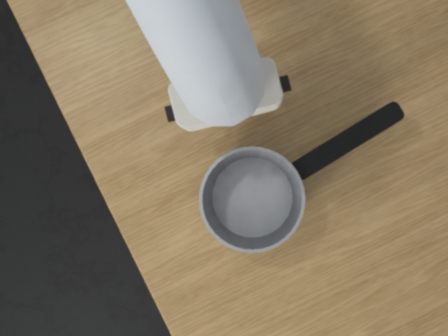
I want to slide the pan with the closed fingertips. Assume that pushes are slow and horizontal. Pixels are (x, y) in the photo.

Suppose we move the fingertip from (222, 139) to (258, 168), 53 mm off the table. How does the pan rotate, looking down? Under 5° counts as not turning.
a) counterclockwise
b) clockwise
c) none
b
